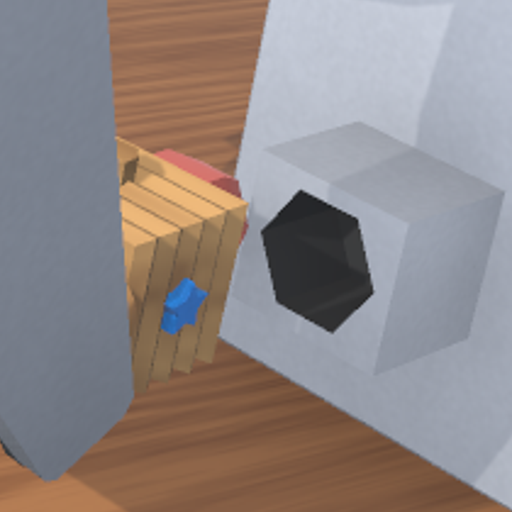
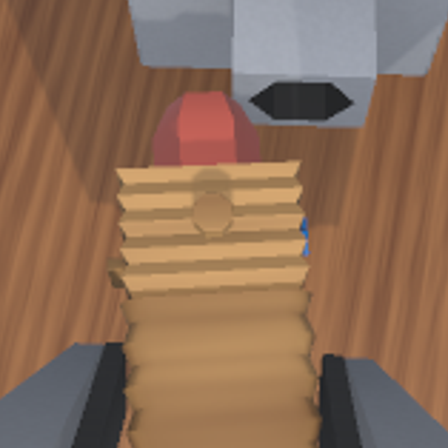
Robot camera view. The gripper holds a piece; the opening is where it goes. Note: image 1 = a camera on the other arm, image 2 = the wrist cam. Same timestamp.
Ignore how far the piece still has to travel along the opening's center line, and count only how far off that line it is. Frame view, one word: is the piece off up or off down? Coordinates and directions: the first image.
up
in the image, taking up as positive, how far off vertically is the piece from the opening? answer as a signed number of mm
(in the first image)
+6.8 mm
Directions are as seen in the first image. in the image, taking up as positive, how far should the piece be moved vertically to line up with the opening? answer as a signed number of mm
-6.8 mm
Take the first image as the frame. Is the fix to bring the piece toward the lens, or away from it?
Toward the lens, 8.3 mm.
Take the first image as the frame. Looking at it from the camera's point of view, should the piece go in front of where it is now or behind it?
front
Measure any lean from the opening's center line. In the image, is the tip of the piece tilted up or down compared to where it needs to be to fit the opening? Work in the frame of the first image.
up
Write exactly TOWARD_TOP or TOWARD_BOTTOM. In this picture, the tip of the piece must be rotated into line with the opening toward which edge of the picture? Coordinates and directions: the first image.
TOWARD_BOTTOM
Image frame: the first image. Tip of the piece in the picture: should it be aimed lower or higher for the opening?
lower
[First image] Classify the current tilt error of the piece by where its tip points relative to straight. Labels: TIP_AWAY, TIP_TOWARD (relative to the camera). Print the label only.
TIP_AWAY
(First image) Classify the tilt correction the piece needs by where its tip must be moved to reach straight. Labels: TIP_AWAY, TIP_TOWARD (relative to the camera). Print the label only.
TIP_TOWARD
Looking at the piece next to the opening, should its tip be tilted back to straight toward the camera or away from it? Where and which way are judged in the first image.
Its tip should be tilted back toward the camera.
